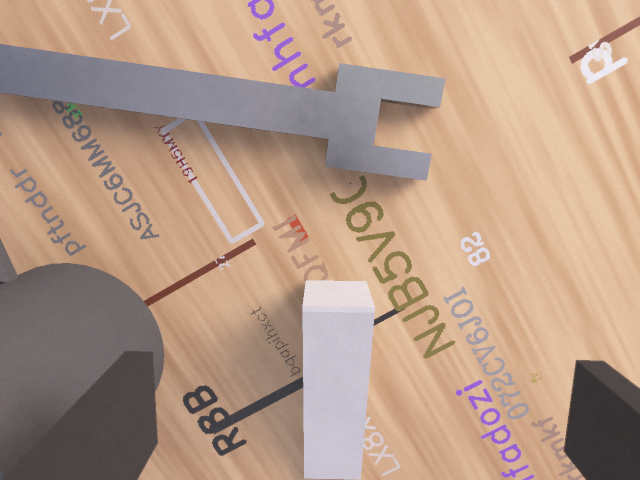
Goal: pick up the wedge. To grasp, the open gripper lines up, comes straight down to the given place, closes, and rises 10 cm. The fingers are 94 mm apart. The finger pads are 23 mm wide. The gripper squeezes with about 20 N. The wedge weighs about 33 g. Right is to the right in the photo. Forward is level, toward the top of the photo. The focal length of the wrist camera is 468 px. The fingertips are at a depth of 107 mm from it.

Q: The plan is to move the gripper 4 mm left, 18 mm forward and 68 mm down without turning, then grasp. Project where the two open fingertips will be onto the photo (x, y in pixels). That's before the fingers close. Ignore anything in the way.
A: (209, 253) and (466, 258)

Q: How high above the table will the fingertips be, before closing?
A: 15 mm

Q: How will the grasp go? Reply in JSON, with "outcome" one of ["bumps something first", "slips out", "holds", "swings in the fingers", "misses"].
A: {"outcome": "misses"}

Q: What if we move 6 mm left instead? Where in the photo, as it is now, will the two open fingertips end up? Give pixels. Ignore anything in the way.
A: (132, 395) and (541, 403)

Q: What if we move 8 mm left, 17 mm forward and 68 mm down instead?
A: (196, 254) and (453, 259)
